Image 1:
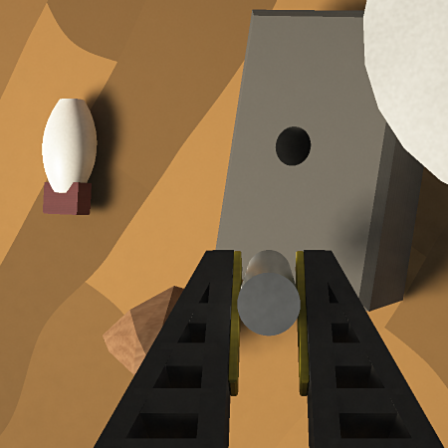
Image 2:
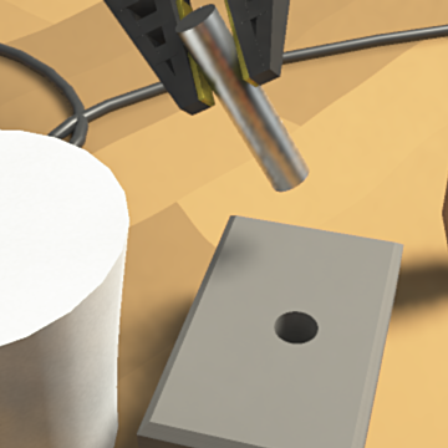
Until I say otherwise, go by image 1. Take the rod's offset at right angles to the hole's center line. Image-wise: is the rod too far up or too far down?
Too far down
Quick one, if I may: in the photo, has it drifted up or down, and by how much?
Down, 24.7 mm
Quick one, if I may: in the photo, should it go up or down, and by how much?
Up, 24.7 mm
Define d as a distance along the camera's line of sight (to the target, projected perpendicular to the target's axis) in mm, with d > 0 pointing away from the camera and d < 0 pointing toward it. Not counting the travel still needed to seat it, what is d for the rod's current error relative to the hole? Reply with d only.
-4.6
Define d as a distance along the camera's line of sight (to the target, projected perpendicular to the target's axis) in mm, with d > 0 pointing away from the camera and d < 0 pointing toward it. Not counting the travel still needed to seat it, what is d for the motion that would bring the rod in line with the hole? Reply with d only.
4.6
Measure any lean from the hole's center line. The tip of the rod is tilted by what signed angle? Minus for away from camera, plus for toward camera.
-29°
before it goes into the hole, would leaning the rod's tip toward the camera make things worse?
no
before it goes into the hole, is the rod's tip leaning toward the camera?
no
